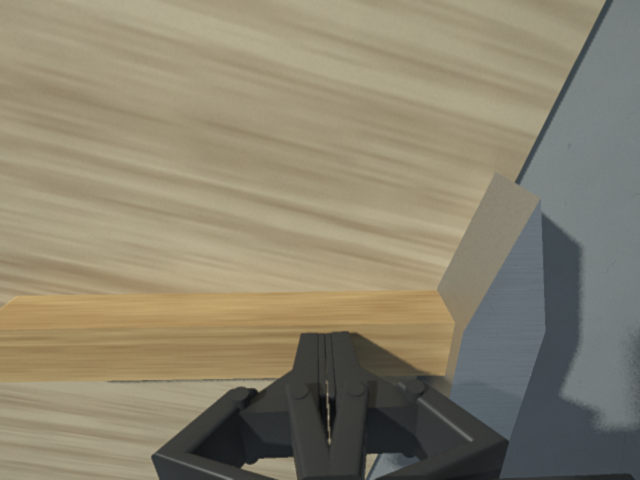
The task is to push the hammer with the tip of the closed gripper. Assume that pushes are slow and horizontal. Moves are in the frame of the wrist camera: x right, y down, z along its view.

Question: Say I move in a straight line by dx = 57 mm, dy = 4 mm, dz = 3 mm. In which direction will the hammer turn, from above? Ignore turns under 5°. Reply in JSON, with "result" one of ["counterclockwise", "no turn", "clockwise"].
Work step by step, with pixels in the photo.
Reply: The push goes from (325, 353) to (492, 362).
In the photo, it goes mostly right.
The center of mass is at (453, 343). Projected to the push's height, it's at (462, 361).
The push's line passes through the center of mass.
Pushing right, through the center of mass, slides it with almost no turn.
Answer: {"result": "no turn"}

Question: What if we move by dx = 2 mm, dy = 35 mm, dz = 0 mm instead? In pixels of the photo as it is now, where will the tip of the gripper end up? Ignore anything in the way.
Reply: (330, 460)

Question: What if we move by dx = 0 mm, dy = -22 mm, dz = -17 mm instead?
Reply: (326, 294)
